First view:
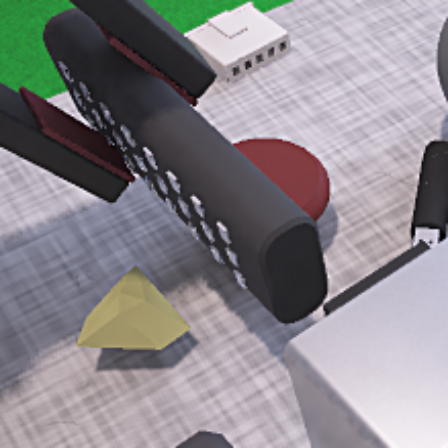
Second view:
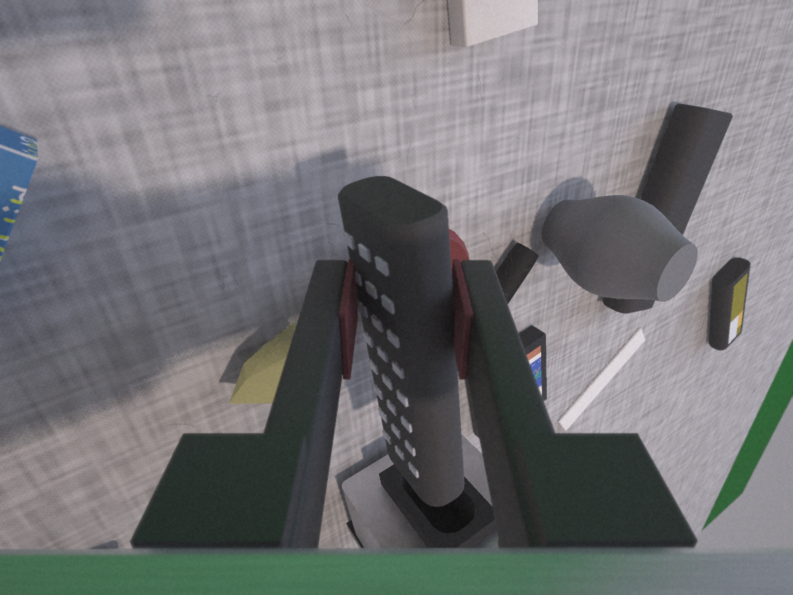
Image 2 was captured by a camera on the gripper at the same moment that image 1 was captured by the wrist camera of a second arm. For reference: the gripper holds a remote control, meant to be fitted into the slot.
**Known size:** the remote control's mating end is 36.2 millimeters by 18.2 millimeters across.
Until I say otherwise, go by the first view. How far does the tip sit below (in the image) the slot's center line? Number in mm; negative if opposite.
4.1

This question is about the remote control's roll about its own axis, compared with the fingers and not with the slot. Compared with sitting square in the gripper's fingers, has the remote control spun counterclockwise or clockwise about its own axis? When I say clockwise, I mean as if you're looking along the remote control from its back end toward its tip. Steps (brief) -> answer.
Across its tip, its midline runs from [274, 291] to [322, 261]
Square in the fingers, that would run from [280, 299] to [316, 252]
So it's rolled about 32° counterclockwise
Answer: counterclockwise

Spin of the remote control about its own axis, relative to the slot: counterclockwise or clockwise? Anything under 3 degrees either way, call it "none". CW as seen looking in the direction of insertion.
none

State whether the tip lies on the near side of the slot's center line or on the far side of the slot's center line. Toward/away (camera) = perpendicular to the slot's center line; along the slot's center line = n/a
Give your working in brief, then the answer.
The first view: tip at [298, 276], slot at [379, 333]
The second view: tip at [424, 468], slot at [436, 493]
Let g be the gap along the axis, d the offset away from the first view's camera, and s the offset downward in the first view
s ≈ 4.1 mm
In the first view it looks 25.6 mm out along the axis: 0.87 g - 0.49 d + 0.01 s = 25.6
In the second view it looks 9.5 mm out along the axis: 0.55 g + 0.83 d - 0.12 s = 9.5
Solving: g = 26.3 mm, d = -5.4 mm
Answer: near side
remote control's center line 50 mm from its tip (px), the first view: [195, 174]
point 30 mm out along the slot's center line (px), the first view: [310, 266]
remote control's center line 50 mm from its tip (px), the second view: [412, 375]
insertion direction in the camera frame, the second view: [0.11, 0.81, 0.57]
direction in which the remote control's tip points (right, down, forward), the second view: [0.11, 0.81, 0.57]
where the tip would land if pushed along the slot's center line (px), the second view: [430, 506]
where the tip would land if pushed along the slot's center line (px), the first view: [360, 337]
